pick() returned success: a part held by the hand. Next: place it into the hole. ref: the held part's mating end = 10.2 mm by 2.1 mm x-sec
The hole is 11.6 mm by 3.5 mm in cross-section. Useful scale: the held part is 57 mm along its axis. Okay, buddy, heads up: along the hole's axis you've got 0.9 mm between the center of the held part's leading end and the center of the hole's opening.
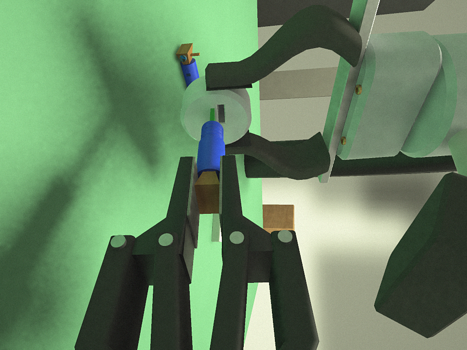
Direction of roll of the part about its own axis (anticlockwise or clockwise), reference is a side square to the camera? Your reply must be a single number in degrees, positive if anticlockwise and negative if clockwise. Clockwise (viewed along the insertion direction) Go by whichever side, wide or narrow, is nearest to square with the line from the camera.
7
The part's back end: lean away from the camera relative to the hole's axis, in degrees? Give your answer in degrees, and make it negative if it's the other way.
0
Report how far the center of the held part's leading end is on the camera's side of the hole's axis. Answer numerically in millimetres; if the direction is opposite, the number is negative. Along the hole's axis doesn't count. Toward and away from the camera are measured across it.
-0.5
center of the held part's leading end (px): [213, 115]
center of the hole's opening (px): [221, 114]
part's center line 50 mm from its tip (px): [209, 187]
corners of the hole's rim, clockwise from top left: [217, 105], [223, 105], [225, 122], [218, 123]
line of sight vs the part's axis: 37°
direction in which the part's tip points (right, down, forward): [-0.01, -0.73, 0.68]
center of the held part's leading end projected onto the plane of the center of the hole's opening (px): [213, 114]
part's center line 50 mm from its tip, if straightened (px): [209, 187]
